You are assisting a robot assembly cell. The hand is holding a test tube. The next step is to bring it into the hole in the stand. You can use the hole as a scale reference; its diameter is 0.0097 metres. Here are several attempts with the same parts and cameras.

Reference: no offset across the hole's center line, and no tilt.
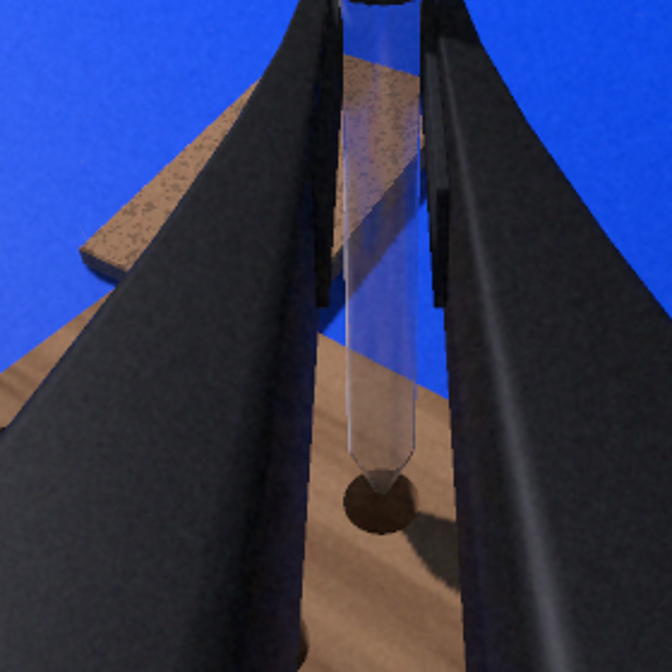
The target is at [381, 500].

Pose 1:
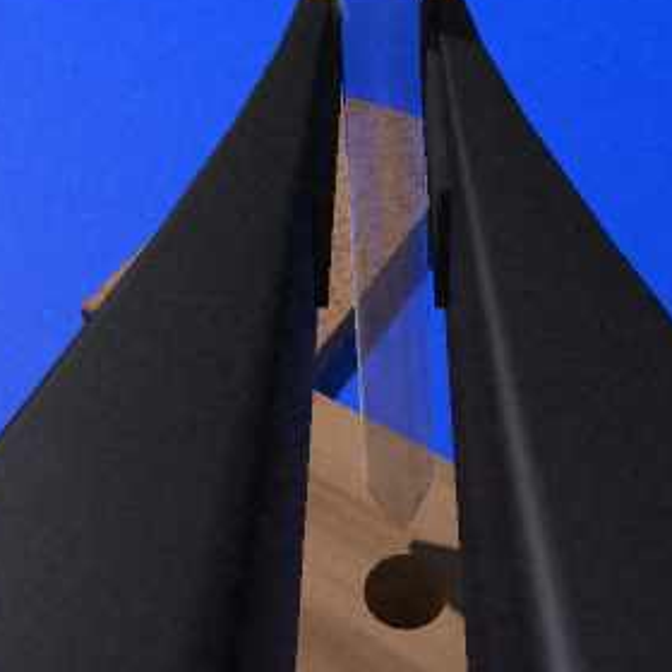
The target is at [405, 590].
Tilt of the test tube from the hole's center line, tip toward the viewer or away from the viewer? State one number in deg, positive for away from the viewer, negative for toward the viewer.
-3
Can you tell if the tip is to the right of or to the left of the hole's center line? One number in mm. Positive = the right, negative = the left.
-0.5
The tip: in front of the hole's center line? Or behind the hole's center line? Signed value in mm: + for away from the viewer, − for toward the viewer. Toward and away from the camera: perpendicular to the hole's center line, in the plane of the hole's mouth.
7.2
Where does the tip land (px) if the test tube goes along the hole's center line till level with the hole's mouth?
[400, 536]

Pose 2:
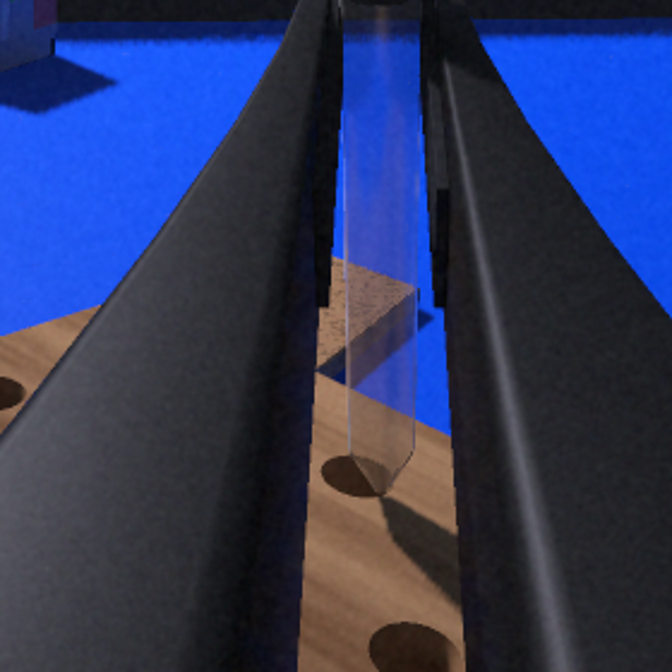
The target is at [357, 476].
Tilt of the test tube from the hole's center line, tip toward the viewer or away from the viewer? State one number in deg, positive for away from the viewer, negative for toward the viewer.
21
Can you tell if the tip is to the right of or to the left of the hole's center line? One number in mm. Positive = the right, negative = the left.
3.2
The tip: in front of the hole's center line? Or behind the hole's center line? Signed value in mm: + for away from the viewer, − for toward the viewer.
-3.3
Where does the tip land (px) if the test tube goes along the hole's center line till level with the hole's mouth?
[379, 495]

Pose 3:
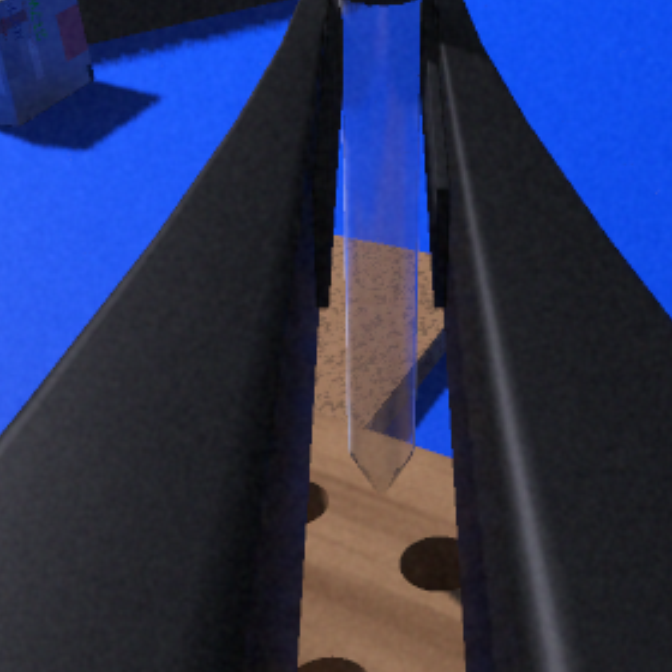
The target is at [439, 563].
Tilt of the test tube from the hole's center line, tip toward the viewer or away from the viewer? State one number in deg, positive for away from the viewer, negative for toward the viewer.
16
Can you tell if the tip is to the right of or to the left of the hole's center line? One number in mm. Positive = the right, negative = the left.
-6.7
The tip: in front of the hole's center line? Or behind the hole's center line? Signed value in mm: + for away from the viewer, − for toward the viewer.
7.1
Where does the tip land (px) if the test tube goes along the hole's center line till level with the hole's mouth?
[383, 527]

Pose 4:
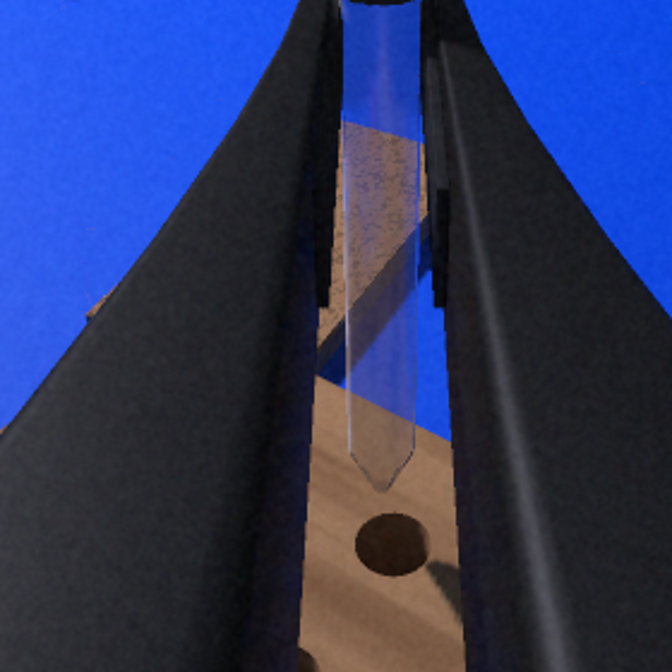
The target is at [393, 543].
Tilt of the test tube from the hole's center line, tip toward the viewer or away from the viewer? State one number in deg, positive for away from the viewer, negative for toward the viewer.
5
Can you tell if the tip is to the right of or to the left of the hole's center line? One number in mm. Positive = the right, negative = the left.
-1.5
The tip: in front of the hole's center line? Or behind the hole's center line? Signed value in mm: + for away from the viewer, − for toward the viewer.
1.9
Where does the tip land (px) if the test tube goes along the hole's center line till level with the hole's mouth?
[381, 531]

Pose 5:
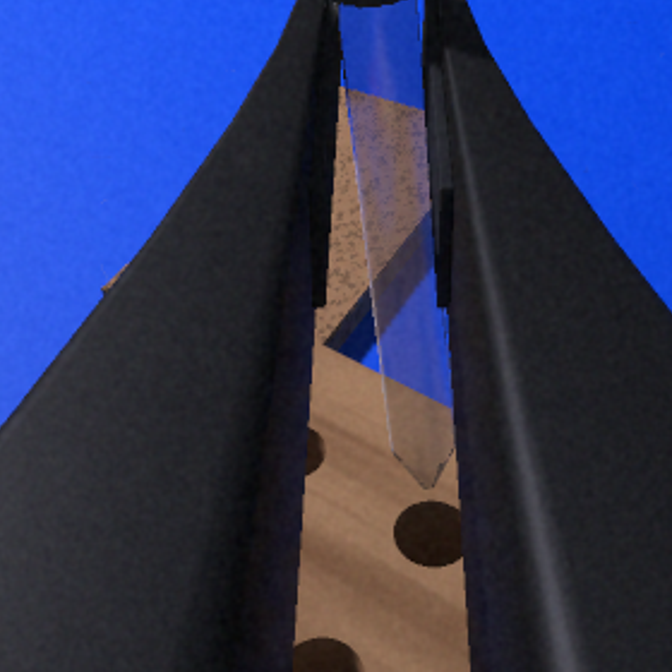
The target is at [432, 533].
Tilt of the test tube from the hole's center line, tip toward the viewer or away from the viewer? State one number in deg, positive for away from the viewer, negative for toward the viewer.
4
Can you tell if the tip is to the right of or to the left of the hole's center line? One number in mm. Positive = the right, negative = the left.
-0.7
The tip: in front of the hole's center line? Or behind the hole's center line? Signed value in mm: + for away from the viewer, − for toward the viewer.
4.9
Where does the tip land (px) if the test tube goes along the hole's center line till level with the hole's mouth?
[427, 500]

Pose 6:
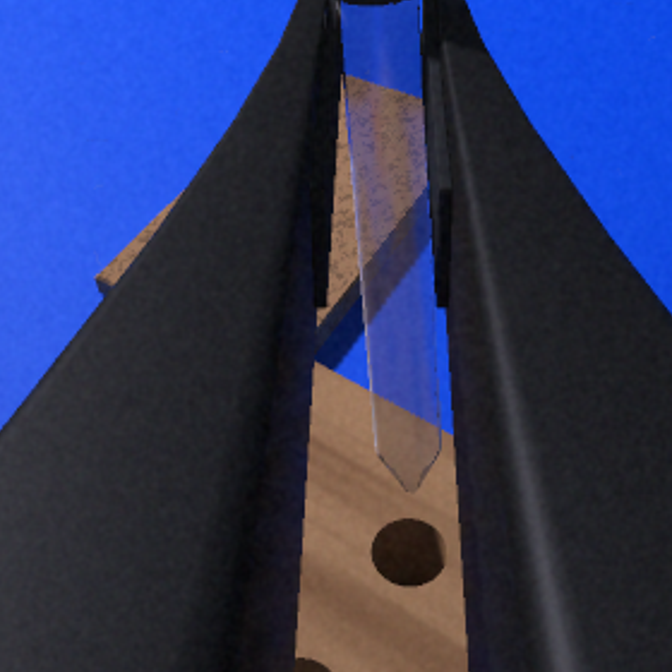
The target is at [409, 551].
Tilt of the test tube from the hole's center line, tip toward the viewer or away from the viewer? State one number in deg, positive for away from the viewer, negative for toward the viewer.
0
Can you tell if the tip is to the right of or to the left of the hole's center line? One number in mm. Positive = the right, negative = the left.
0.1
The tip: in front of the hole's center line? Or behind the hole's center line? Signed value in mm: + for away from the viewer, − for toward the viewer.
2.3
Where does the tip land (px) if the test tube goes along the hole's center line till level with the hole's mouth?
[410, 535]

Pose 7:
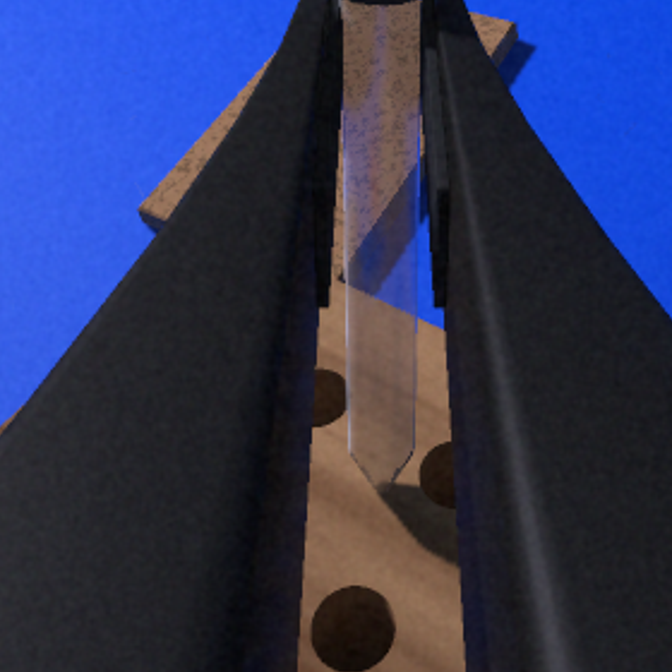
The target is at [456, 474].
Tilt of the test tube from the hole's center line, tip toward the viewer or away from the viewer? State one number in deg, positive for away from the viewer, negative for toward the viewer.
-5
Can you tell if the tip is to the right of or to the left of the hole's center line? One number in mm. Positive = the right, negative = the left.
-9.7
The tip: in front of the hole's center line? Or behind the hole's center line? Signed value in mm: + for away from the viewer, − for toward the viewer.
-0.8
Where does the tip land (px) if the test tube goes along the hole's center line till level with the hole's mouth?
[381, 488]
